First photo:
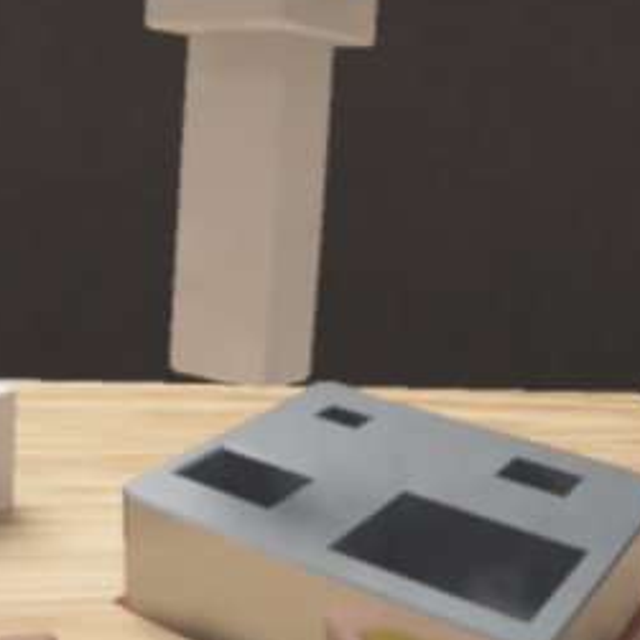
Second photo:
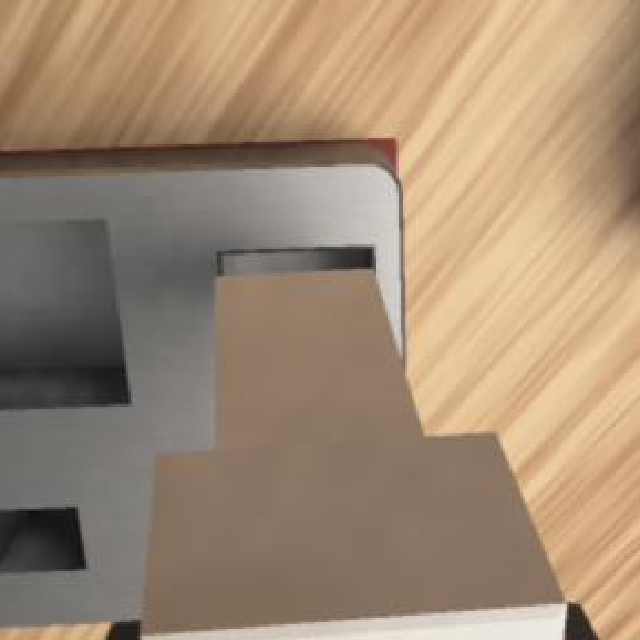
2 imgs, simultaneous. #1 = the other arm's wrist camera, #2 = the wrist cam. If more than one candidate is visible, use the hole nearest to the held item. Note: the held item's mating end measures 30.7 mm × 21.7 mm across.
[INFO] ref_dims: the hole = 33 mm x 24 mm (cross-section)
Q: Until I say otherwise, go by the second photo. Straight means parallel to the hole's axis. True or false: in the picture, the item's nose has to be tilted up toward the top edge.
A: False

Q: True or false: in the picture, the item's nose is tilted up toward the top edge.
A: True

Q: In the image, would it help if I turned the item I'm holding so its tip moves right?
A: Yes

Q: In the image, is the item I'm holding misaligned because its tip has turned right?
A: No

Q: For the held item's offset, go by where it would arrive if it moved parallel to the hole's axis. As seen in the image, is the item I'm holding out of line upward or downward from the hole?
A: upward

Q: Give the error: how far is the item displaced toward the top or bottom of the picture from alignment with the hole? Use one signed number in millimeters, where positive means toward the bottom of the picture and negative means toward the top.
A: -3.6 mm

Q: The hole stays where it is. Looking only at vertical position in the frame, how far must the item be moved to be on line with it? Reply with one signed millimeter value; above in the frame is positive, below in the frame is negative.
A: -3.6 mm
